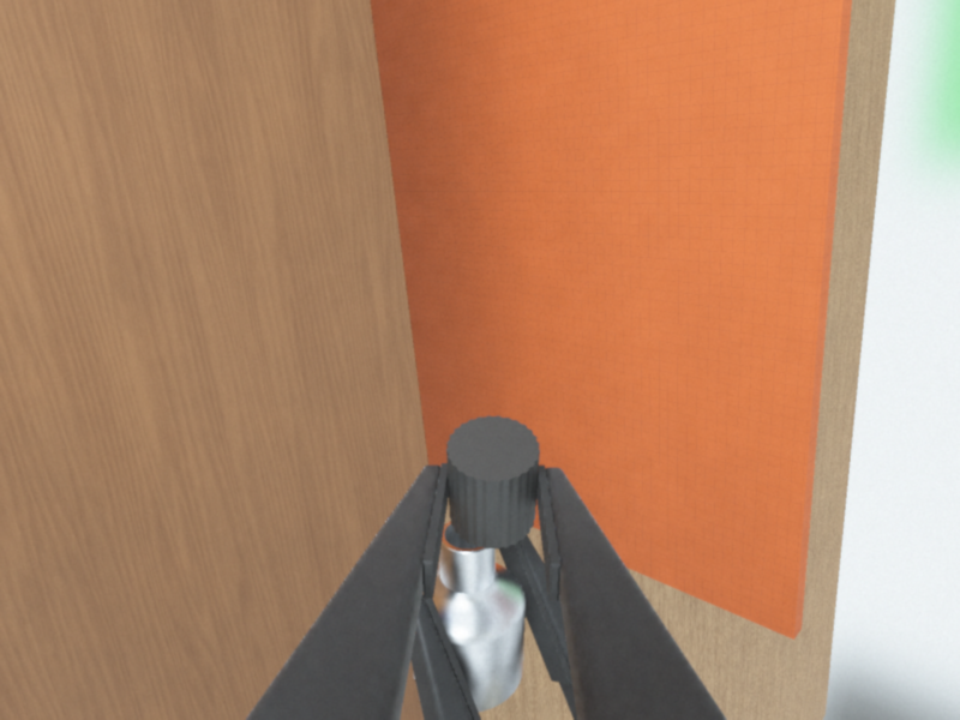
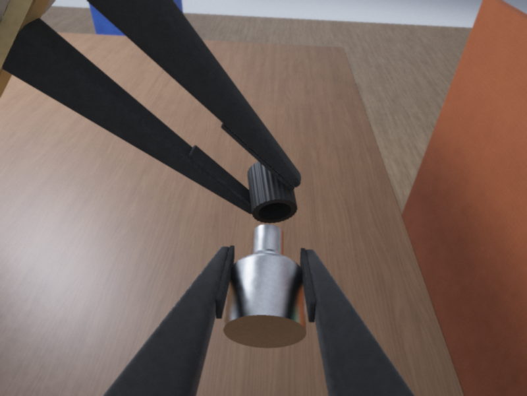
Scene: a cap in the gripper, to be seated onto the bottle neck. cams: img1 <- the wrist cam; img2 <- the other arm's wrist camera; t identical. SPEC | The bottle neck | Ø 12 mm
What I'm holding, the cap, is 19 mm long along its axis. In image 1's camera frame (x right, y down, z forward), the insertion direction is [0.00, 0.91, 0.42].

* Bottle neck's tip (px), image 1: x=467, y=533
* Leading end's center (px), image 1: x=492, y=513
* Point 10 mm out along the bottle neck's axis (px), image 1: x=467, y=495
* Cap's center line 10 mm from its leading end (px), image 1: x=492, y=480
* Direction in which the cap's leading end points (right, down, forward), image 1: [0.00, 0.80, 0.60]
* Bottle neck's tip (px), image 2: x=268, y=233
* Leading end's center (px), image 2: x=274, y=211
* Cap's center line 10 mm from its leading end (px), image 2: x=271, y=190
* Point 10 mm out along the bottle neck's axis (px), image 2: x=268, y=213
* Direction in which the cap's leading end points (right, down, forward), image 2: [0.12, 0.83, -0.54]
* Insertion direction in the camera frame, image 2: [-0.03, 0.75, -0.66]
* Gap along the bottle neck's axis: 6.7 mm
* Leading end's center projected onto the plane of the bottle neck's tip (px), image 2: x=274, y=225
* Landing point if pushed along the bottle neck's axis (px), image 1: x=492, y=539
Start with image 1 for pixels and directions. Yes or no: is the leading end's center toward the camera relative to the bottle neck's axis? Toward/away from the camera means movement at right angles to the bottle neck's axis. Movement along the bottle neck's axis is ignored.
Yes
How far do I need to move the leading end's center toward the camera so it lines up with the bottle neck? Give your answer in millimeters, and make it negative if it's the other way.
-1.9
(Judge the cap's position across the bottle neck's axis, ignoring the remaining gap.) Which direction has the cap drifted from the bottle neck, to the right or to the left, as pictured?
It has drifted to the right.
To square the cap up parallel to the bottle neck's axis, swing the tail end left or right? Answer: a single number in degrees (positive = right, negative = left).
0
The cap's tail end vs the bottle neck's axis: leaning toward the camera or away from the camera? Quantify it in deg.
12° toward
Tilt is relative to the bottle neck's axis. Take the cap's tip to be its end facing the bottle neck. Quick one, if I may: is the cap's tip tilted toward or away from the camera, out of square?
Away
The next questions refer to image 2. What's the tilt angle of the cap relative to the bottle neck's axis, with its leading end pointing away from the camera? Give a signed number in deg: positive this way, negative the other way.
8
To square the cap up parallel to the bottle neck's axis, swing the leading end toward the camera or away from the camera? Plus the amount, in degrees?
8° toward
